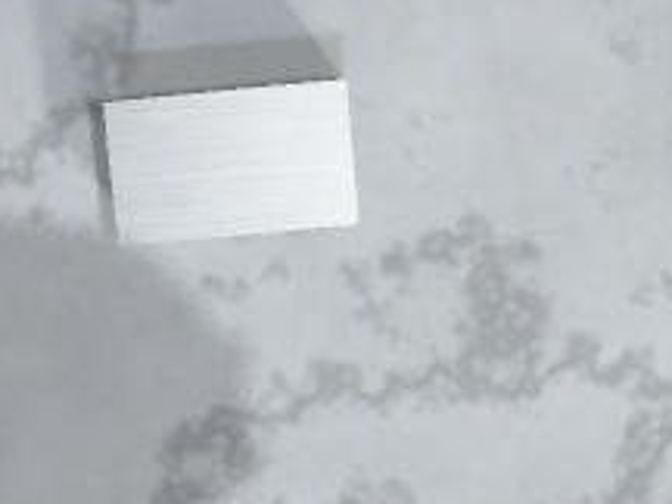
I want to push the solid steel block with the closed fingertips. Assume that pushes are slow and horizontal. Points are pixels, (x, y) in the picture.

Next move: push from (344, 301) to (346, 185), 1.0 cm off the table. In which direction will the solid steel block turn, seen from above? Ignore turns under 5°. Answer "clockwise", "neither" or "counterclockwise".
counterclockwise
